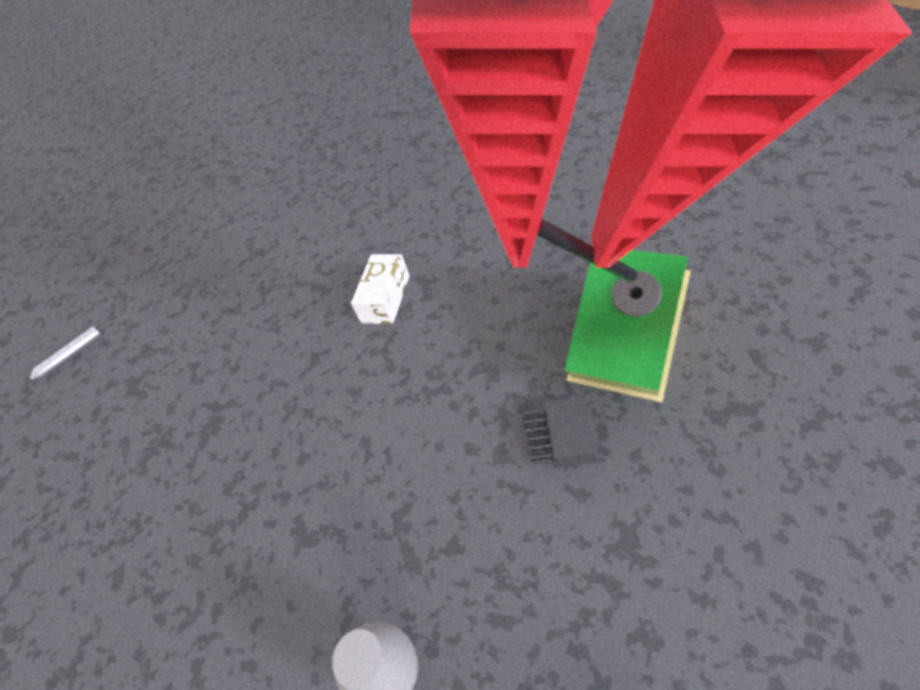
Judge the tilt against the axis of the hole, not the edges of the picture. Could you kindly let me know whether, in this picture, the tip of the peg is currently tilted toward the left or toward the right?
The tip is tilted toward the right.

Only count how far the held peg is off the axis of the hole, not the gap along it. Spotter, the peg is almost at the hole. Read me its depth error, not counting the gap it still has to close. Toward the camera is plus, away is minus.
+3.0 mm

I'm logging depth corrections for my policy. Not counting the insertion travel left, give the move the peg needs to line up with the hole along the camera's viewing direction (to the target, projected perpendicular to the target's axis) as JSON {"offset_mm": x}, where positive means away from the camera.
{"offset_mm": 3.0}

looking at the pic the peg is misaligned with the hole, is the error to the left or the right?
to the left

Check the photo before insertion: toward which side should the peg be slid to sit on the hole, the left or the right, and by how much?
The right, 1.0 mm

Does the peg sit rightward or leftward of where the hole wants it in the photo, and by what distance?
Leftward, 1.0 mm

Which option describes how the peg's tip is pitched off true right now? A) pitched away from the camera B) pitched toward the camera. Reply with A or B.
B
